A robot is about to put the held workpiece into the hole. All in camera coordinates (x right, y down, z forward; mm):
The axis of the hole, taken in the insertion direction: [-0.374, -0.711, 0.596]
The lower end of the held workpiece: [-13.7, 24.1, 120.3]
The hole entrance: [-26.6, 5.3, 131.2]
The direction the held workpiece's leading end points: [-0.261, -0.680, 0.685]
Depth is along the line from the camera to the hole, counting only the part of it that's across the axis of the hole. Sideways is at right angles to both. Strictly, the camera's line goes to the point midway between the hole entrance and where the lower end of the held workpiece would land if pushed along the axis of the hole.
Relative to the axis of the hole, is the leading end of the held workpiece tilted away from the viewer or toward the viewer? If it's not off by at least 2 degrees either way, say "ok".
Away
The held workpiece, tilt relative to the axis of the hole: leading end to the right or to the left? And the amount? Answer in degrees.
Right, 6 degrees
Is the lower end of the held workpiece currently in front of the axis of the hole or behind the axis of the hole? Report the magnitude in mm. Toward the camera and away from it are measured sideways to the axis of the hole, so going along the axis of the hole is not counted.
Behind, 4.0 mm
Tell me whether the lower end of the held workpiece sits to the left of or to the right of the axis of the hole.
Right
